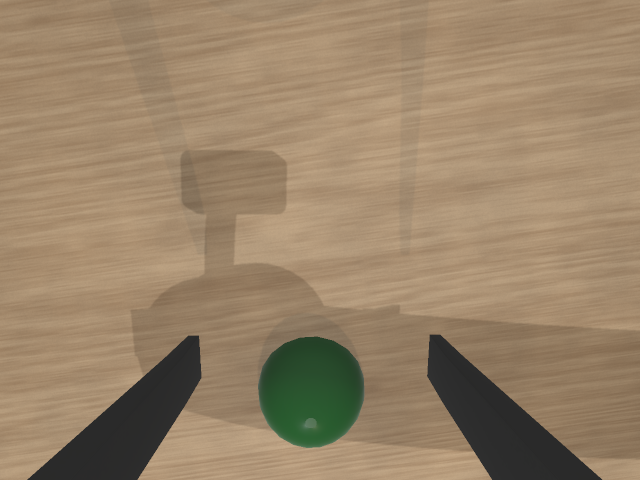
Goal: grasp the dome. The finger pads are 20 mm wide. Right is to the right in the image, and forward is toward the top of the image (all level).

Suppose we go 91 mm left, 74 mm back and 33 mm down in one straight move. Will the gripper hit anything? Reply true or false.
true
